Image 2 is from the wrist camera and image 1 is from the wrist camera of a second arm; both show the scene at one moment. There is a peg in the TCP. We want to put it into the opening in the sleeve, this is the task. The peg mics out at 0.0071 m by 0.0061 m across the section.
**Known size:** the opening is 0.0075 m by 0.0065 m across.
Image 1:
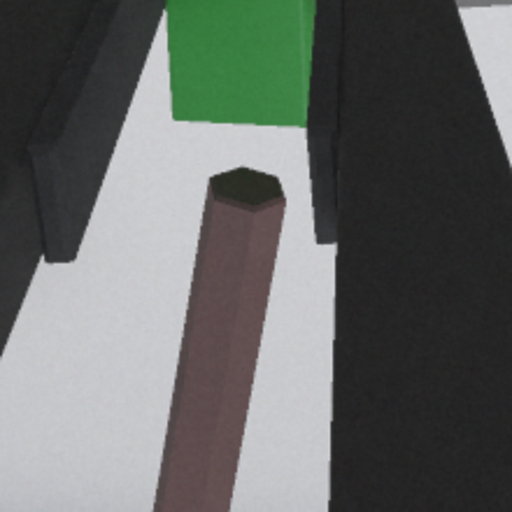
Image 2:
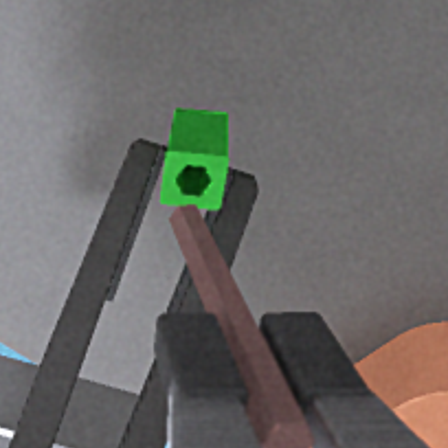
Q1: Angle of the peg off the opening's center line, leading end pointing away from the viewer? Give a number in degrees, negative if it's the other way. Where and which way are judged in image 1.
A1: -5

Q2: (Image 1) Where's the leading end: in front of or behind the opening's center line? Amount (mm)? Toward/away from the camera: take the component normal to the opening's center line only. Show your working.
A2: Image 1: leading end at (248, 185), opening at (260, 97)
Image 2: leading end at (185, 218), opening at (193, 181)
Let g be the gap along the axis, d the offset away from image 1's camera, and s the offset to the right in image 1
s ≈ -1.4 mm
In image 1 it looks 7.2 mm out along the axis: 0.93 g - 0.37 d = 7.2
In image 2 it looks 7.5 mm out along the axis: 0.35 g - 0.87 d - 0.36 s = 7.5
Solving: g = 5.4 mm, d = -5.9 mm
Answer: 5.9 mm in front

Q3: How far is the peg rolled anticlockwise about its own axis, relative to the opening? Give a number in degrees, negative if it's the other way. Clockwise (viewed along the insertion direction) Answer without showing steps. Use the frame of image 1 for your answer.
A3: 2
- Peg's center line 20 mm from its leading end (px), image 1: (212, 388)
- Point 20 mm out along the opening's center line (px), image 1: (270, 304)
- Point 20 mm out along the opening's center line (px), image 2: (189, 219)
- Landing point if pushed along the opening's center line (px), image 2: (186, 208)
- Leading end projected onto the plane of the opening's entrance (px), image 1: (245, 126)

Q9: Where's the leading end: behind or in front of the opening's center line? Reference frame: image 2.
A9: Behind

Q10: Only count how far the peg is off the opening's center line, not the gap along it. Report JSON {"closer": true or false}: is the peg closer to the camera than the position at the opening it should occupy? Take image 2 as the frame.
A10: {"closer": false}
